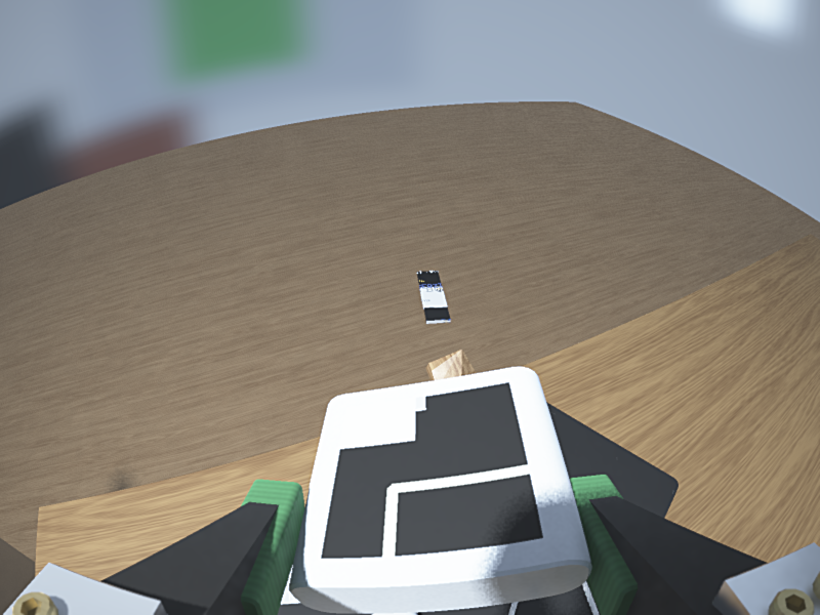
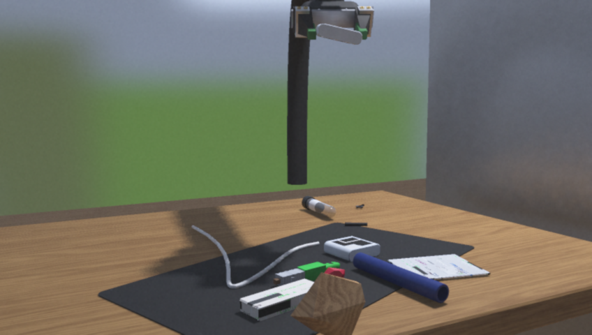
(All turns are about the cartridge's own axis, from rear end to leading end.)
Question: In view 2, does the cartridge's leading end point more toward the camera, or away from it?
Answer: toward

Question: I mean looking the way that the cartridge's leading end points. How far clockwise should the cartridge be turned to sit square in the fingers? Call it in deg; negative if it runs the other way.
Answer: 13
